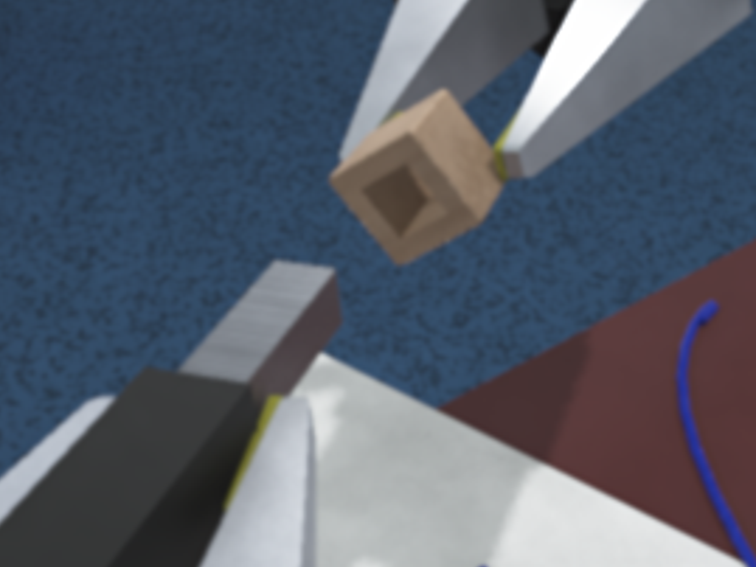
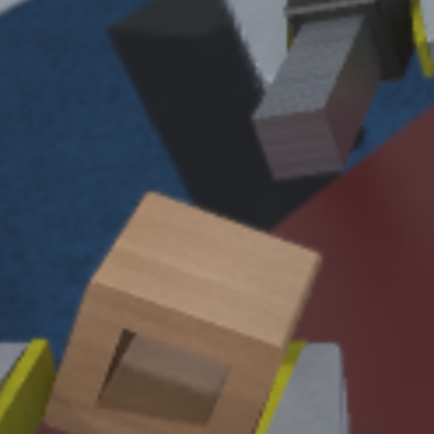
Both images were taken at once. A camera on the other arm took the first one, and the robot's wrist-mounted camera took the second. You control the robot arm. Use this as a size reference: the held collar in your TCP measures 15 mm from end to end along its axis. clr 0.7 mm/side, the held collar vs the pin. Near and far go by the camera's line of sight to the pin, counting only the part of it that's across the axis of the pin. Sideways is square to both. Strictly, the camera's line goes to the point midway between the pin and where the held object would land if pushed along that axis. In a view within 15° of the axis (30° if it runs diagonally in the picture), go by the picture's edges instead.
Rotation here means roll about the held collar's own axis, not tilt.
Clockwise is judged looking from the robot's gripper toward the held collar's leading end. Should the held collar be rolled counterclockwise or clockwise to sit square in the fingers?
counterclockwise
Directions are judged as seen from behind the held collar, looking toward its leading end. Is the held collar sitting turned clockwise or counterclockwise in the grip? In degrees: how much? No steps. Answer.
25 degrees clockwise
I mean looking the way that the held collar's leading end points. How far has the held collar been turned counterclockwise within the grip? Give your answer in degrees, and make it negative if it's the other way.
-25
